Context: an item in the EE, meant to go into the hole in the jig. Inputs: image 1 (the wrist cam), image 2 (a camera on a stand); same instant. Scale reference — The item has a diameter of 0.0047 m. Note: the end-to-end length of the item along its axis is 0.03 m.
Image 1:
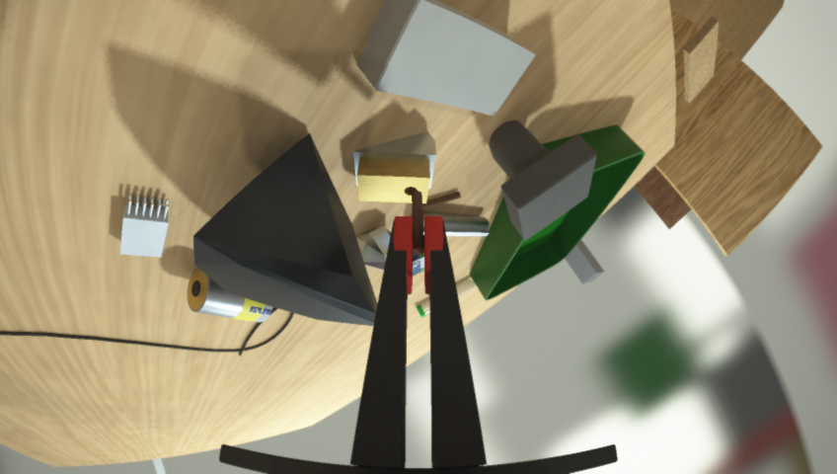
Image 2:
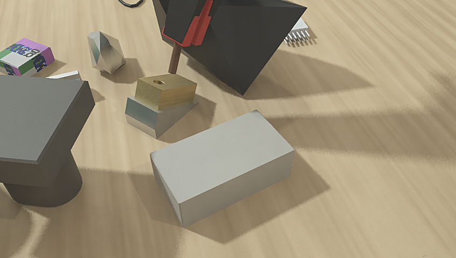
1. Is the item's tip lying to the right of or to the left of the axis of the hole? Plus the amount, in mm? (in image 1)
right, 3 mm
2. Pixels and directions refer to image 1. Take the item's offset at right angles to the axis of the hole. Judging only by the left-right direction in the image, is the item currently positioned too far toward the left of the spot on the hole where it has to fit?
No
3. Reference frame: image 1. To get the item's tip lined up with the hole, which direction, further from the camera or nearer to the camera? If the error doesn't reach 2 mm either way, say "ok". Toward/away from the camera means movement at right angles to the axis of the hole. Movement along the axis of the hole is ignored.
further
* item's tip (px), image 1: (416, 194)
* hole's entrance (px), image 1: (410, 191)
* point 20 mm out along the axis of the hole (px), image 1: (410, 225)
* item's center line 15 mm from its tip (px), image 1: (417, 221)
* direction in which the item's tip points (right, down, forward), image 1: [-0.03, -0.83, 0.56]
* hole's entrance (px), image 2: (158, 82)
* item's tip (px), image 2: (172, 72)
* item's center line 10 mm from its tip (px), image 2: (175, 56)
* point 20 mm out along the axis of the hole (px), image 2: (165, 50)
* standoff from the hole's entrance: 10 mm
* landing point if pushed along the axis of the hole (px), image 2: (168, 88)
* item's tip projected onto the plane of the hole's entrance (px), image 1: (416, 177)
